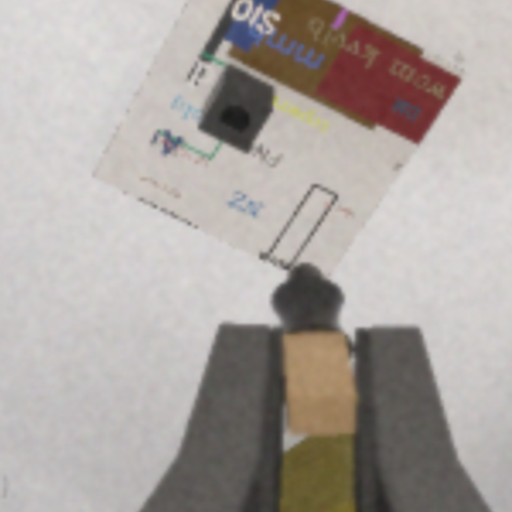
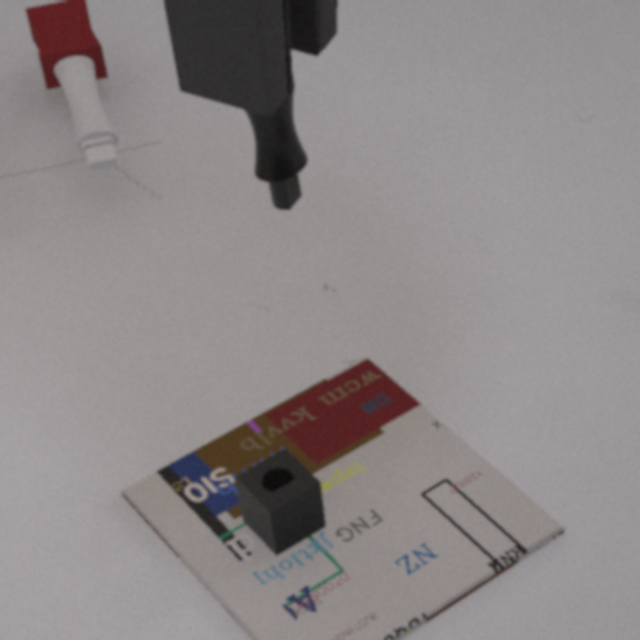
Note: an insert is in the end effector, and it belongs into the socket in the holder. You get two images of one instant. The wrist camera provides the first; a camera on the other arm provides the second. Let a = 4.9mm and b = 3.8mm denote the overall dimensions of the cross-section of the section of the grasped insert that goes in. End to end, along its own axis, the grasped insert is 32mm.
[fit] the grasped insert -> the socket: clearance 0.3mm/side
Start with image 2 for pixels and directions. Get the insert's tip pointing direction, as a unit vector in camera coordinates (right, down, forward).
[0.10, 0.75, 0.66]
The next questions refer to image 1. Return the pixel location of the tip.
(304, 277)
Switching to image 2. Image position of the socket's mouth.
(277, 479)
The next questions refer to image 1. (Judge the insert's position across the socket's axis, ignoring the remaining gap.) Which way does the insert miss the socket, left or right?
right
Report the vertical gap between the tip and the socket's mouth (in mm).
50.3 mm
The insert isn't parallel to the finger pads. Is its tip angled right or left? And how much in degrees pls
Left, 4°
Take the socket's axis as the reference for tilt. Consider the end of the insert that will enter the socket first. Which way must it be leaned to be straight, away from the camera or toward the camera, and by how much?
Toward the camera, 6°
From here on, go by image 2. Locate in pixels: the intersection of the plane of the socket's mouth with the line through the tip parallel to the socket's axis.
(316, 432)
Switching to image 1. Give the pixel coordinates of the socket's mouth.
(235, 119)
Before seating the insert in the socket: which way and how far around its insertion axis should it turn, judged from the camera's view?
clockwise 29°
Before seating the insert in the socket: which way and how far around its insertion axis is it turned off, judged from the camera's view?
counterclockwise 29°
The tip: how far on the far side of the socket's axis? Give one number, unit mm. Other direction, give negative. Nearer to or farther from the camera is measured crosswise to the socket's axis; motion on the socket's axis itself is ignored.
0.4
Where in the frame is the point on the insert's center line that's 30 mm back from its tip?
(320, 406)
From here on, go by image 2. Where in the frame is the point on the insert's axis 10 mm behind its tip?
(277, 144)
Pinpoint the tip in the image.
(288, 201)
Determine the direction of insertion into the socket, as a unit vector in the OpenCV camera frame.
[0.03, 0.70, 0.72]
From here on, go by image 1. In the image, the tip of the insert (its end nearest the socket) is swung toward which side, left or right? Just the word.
left
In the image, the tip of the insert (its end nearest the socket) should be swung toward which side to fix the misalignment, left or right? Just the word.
right
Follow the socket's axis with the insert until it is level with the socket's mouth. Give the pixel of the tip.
(301, 126)
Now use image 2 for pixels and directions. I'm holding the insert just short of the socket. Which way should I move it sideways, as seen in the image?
Left.
